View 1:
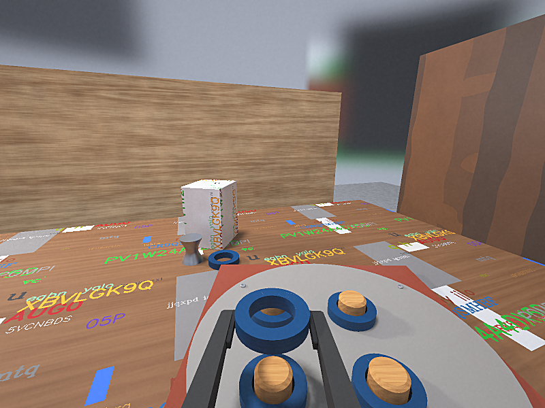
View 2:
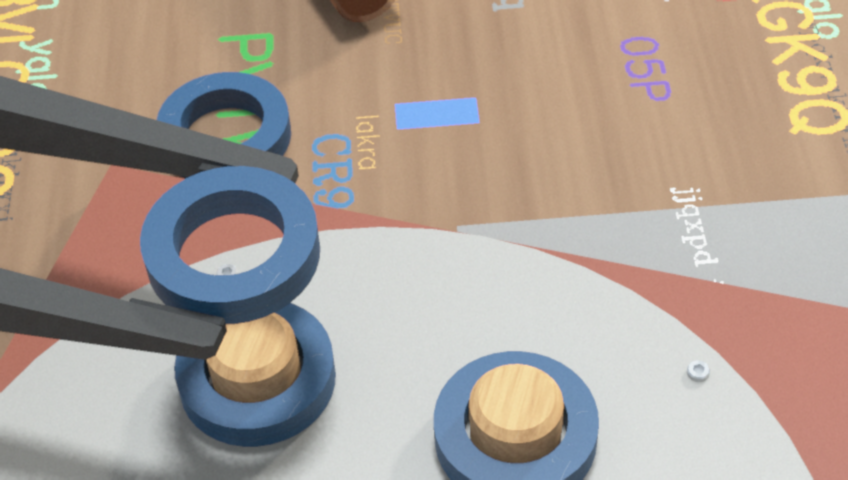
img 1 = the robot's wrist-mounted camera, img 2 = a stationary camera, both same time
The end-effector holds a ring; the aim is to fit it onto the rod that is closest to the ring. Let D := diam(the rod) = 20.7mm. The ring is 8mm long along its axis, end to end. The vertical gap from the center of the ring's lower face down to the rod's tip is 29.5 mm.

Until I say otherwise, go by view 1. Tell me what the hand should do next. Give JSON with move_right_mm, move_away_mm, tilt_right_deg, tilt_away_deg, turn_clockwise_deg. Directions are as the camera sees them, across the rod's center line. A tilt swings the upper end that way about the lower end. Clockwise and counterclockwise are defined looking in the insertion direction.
{"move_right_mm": 0.9, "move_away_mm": -0.3, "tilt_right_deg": 0, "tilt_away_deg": 0, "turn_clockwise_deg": 0}
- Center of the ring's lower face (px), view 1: (272, 323)
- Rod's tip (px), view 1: (273, 369)
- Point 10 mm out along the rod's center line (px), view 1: (273, 354)
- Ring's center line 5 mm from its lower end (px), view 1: (272, 315)
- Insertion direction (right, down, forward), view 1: [-0.01, 0.96, 0.27]
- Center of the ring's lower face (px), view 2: (233, 255)
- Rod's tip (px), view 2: (249, 339)
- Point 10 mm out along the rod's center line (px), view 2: (243, 313)
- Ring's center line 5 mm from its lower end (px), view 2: (230, 240)
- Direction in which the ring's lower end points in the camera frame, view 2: [0.04, 0.64, 0.77]
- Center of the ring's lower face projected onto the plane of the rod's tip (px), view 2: (251, 337)
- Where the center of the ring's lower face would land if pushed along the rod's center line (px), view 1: (271, 369)
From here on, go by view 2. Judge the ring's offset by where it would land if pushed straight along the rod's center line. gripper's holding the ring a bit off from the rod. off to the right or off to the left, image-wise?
to the right
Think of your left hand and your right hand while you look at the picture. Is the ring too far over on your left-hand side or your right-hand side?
It's too far over on the right-hand side.
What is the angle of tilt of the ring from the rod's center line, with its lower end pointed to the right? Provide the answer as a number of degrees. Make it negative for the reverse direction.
0.0
